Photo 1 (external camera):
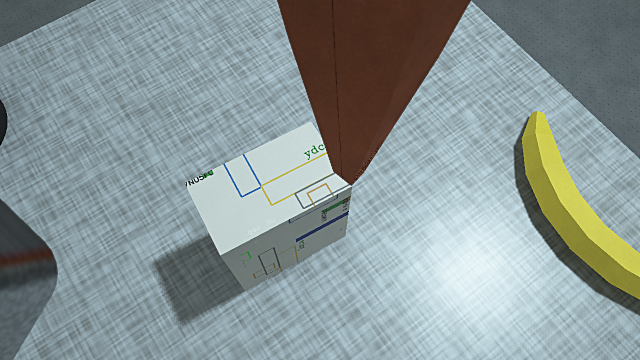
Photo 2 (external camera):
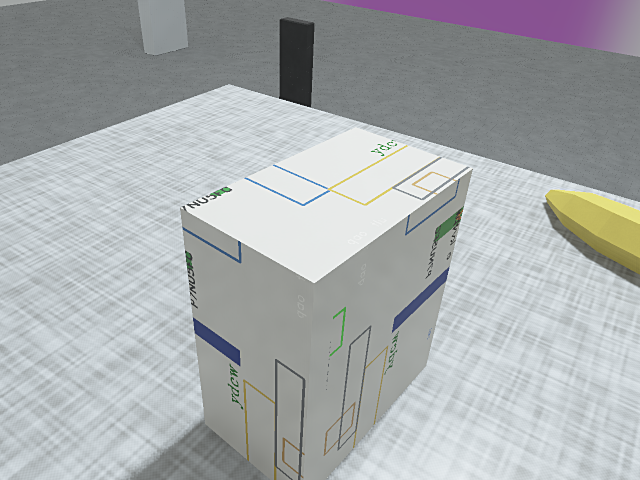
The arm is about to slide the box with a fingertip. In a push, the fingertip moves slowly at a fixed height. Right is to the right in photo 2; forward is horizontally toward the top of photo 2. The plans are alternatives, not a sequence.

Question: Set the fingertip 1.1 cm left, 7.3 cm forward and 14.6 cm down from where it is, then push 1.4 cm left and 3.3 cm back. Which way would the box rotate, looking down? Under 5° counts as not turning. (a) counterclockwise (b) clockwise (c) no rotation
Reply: b

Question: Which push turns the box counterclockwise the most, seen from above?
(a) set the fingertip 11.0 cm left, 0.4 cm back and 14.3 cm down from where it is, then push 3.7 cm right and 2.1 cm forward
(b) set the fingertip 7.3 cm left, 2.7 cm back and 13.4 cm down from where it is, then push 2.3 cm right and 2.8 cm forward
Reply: (b)

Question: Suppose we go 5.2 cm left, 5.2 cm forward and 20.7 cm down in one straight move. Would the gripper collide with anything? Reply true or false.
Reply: true

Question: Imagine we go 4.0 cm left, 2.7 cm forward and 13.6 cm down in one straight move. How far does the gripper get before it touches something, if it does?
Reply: About 12.2 cm
